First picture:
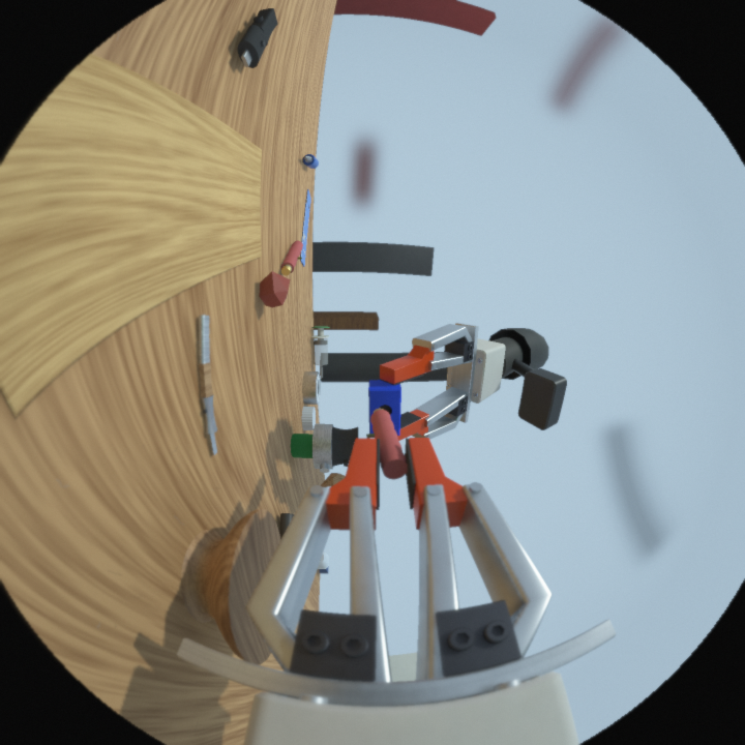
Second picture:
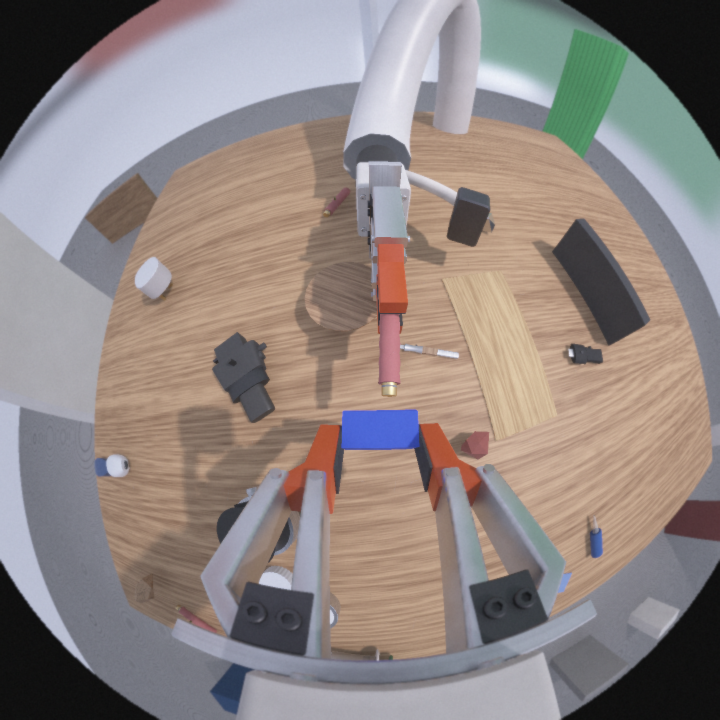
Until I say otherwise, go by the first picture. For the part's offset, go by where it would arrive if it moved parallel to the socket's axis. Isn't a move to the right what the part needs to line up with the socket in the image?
Yes
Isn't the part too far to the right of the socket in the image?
No
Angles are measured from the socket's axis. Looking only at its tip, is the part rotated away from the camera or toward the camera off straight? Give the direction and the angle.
Away from the camera, 2°
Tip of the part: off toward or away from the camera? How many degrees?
Away, 2°
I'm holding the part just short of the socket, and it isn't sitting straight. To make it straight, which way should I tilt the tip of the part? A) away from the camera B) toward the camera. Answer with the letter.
B
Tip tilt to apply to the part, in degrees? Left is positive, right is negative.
-7°
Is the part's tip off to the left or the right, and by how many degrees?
The left, 7°
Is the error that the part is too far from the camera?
No
